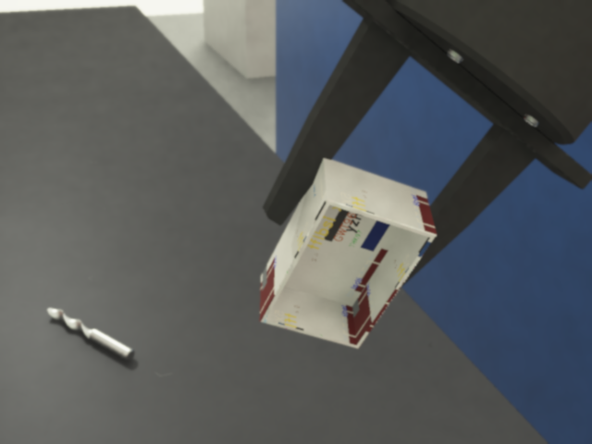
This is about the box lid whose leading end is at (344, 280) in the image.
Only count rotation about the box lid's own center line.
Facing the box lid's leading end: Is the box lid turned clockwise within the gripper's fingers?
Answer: no

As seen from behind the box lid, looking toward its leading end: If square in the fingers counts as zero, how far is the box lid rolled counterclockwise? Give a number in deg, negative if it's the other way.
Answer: -17

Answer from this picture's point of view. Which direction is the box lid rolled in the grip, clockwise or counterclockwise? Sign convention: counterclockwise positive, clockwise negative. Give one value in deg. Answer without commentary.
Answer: 17

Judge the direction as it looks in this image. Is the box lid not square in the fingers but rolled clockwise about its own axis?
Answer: no
